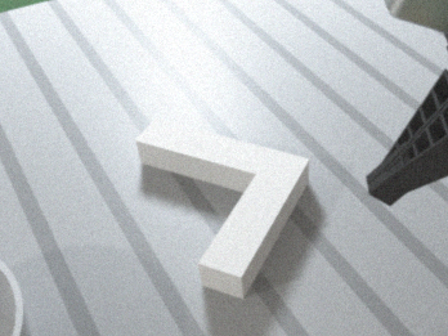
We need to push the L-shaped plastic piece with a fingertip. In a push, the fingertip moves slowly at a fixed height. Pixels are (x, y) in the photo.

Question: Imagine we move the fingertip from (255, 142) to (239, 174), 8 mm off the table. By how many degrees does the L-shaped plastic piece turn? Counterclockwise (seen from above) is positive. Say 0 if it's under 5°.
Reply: 0
